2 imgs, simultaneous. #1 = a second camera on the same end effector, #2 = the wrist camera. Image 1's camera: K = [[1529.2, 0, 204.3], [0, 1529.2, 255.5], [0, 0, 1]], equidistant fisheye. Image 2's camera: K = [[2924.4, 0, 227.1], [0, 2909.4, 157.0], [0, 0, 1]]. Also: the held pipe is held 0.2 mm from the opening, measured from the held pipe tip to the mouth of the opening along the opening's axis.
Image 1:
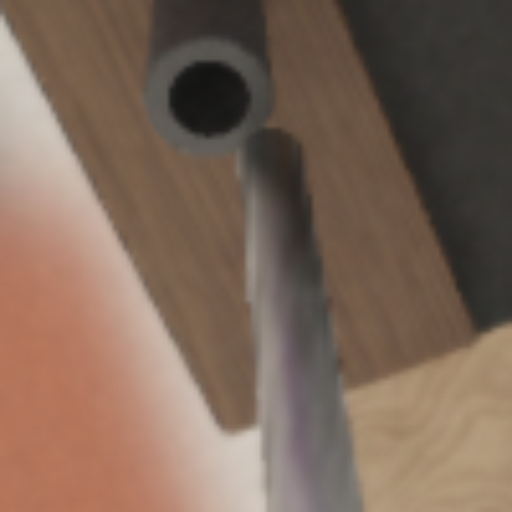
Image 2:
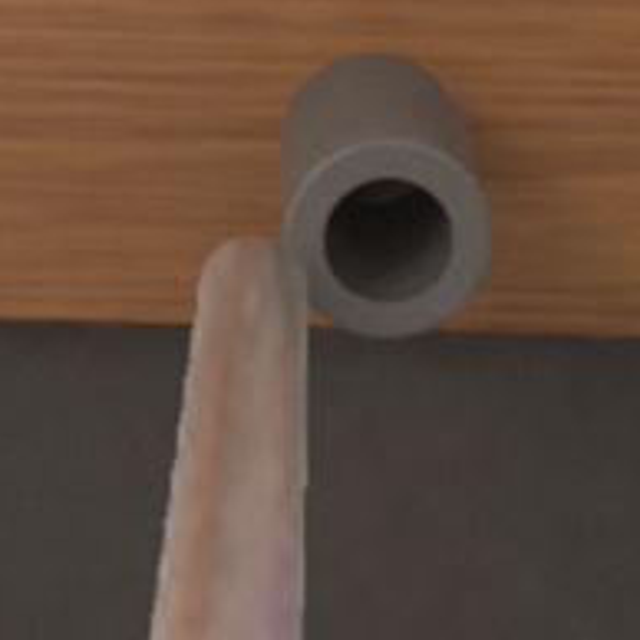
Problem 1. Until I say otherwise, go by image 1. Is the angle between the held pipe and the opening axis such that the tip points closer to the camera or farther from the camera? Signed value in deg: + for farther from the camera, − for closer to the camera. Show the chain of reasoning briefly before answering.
If it were straight, the held pipe would be seen about 24° from end-on
It's seen about 25° from end-on
Its rear end leans 25 - 24 = 1° farther from the camera, so its tip points closer to the camera
=> -1
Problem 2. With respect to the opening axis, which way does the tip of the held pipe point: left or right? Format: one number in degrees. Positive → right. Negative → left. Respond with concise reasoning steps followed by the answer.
Tip at (271, 158)
50 mm back along its center line: (303, 417)
If it were straight, that would be at (295, 410)
The difference has a component of 7.7 px right
At about 12.49 px/mm, that's 7.7 / 12.49 = 0.6 mm
Its rear end leans asin(0.6 / 50) = 1° that way, so its tip points left
=> -1
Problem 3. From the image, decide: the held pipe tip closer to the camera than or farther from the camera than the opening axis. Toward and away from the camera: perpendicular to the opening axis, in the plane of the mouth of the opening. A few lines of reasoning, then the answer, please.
Image 1: tip at (271, 158), opening at (209, 99)
Image 2: tip at (253, 286), opening at (388, 240)
Let g be the gap along the axis, d the offset away from image 1's camera, and s the offset to the right in image 1
s ≈ 6.3 mm
In image 1 it looks 6.5 mm out along the axis: 0.37 g + 0.93 d - 0.05 s = 6.5
In image 2 it looks 1.6 mm out along the axis: 0.27 g - 0.5 d + 0.82 s = 1.6
Solving: g = 0.2 mm, d = 7.2 mm
=> farther
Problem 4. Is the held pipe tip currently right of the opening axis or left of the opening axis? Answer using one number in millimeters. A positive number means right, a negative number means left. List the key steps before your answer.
Tip at (271, 158), opening at (209, 99)
Gap along the axis ≈ 0.2 mm
Pushed straight in, it lands at (270, 157)
Its miss has a component of 58.3 px right
Scale that way ≈ 9.27 px/mm
Offset = 58.3 / 9.27 = 6.3 mm
=> 6.3
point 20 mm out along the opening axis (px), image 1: (210, 176)
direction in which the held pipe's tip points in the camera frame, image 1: [-0.01, -0.47, 0.88]
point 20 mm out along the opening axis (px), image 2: (402, 327)
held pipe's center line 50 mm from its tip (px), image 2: (232, 564)
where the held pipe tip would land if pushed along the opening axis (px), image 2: (253, 285)
